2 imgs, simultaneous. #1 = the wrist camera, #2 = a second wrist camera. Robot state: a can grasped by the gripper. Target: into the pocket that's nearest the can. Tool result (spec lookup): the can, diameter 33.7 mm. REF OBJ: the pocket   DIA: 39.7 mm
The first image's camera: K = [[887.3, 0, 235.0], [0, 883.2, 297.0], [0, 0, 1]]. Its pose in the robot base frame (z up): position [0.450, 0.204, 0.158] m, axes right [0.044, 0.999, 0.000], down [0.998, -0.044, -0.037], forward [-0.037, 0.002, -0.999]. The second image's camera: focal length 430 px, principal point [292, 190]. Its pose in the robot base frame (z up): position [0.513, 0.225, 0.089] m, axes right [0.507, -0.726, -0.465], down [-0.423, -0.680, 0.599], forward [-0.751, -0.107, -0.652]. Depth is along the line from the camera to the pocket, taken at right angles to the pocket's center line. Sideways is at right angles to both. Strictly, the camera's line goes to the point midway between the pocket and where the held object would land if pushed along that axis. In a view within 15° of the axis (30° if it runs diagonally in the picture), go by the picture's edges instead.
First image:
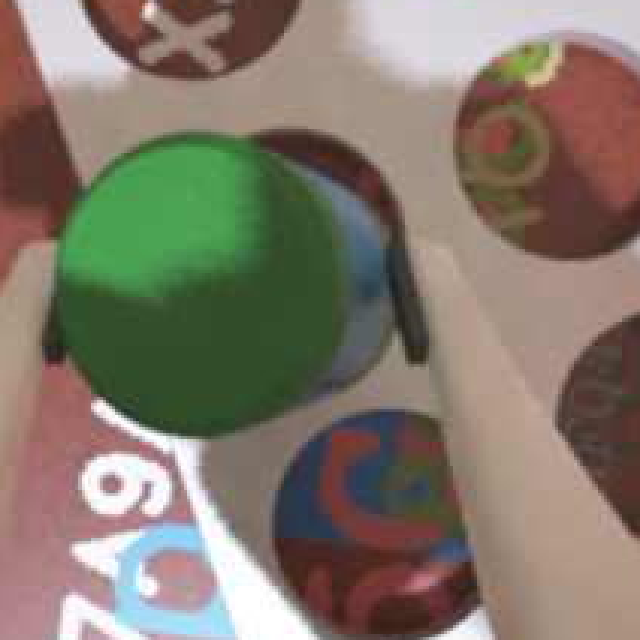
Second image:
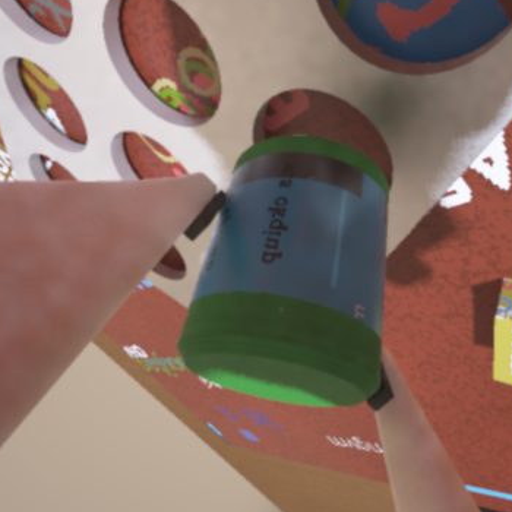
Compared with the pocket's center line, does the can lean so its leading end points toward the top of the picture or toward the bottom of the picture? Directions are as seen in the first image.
up
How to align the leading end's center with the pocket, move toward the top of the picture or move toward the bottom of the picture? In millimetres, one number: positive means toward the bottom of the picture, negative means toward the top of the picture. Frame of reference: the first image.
-8.6
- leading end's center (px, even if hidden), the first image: [294, 290]
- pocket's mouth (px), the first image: [288, 243]
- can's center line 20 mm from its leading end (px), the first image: [248, 288]
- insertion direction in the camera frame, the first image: [0.00, 0.04, 1.00]
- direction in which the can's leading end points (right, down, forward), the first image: [0.36, 0.01, 0.93]
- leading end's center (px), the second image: [310, 182]
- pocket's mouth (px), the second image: [318, 159]
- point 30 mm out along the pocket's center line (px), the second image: [257, 237]
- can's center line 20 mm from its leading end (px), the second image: [295, 264]
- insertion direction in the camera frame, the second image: [0.47, -0.60, 0.65]
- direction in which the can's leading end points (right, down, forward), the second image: [0.17, -0.80, 0.58]
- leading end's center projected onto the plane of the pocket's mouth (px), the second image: [339, 144]
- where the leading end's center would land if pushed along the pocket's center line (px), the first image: [288, 294]
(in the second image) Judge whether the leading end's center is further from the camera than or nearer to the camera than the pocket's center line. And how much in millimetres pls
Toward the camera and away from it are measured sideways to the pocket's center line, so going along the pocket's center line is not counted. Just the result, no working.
8.4 mm nearer
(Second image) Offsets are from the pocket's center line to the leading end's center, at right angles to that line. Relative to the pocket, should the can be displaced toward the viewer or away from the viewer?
Away from the viewer
